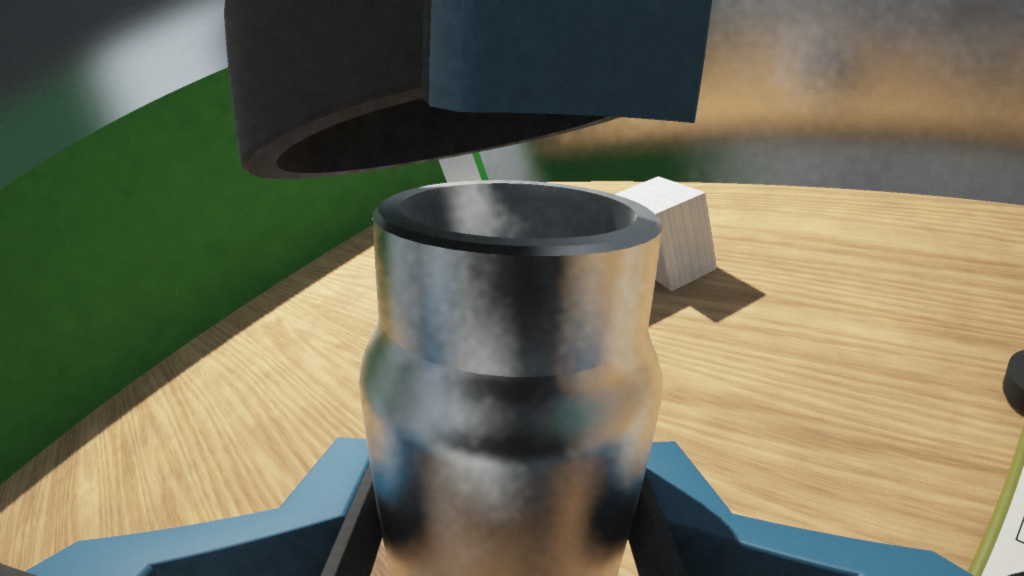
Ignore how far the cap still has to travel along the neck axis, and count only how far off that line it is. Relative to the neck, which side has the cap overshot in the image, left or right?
Left
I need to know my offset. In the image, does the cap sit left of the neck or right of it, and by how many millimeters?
Left of it, 5.0 mm
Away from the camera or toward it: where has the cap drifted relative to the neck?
Toward it
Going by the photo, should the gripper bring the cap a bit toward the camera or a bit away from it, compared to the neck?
A bit away from the camera, 6.1 mm.
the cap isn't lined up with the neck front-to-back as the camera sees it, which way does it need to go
back, away from the camera
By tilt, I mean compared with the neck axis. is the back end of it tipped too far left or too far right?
left
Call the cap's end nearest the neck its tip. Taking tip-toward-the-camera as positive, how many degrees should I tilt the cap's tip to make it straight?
-13.3 degrees
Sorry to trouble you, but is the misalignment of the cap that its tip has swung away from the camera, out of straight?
No
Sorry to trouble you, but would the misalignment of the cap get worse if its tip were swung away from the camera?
No
